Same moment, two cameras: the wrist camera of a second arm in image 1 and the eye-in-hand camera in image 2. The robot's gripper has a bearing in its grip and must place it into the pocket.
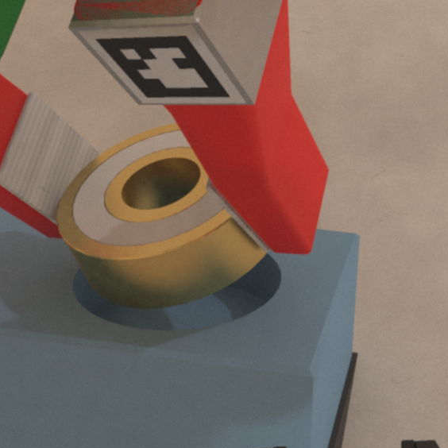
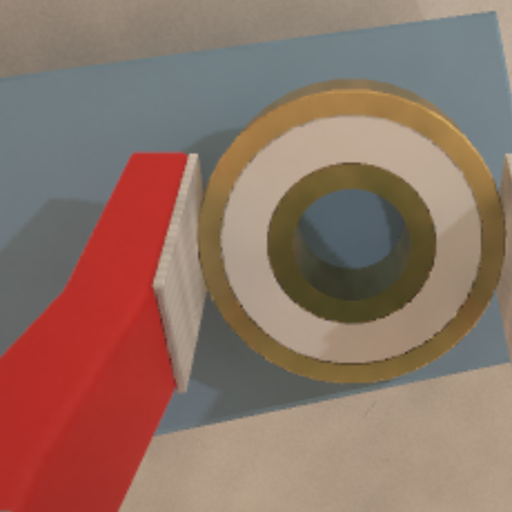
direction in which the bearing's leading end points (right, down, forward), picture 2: [-0.01, -0.31, 0.95]
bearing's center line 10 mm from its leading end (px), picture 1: [167, 197]
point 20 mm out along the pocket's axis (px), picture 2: [353, 216]
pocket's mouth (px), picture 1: [179, 275]
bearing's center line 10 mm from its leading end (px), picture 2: [351, 238]
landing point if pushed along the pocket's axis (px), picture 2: [342, 223]
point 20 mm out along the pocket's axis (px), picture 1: [176, 192]
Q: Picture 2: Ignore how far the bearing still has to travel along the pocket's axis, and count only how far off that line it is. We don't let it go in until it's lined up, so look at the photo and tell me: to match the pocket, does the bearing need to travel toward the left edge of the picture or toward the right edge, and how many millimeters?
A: Toward the left edge, 1 mm
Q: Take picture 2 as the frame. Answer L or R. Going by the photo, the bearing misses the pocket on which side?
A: R
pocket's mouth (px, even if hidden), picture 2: [336, 225]
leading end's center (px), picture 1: [182, 232]
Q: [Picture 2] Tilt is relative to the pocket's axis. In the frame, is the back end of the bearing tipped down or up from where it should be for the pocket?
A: down
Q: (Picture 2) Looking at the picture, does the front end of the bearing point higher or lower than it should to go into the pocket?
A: higher
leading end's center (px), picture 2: [351, 219]
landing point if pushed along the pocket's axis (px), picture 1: [184, 276]
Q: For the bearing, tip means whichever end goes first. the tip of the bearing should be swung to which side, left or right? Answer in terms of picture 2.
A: left
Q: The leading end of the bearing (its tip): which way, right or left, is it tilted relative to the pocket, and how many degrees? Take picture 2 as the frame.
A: Right, 8°
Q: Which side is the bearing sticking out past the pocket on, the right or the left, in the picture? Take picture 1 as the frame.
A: right
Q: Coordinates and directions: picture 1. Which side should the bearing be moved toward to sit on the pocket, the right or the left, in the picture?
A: left
